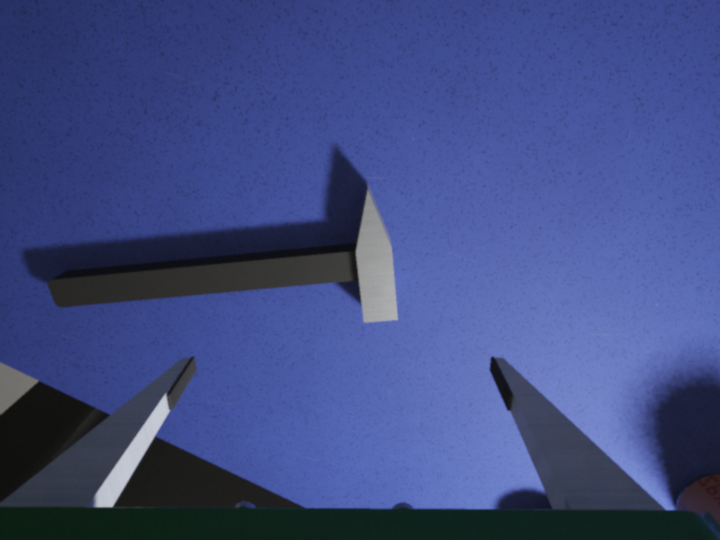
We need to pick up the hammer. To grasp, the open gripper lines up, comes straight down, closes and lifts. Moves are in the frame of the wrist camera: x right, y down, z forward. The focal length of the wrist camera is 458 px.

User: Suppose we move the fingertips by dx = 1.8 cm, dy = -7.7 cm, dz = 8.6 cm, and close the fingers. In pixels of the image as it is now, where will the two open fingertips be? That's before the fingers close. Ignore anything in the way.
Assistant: (282, 194) and (478, 193)

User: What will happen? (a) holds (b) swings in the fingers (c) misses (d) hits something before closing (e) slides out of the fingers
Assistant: a

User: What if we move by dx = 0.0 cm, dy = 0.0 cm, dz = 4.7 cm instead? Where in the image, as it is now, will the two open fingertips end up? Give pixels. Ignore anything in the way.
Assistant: (231, 343) and (461, 342)

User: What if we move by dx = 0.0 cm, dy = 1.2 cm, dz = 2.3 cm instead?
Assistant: (215, 379) and (474, 379)

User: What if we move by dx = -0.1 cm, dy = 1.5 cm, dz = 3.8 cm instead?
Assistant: (223, 379) and (464, 379)

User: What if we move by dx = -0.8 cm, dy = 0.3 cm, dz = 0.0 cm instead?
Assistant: (174, 370) and (468, 370)

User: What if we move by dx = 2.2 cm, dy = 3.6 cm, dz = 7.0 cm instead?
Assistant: (285, 403) and (494, 403)

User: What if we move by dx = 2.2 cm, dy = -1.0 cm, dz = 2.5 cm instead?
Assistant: (268, 328) and (525, 328)

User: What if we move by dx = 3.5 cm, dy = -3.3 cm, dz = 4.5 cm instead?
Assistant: (303, 273) and (537, 273)
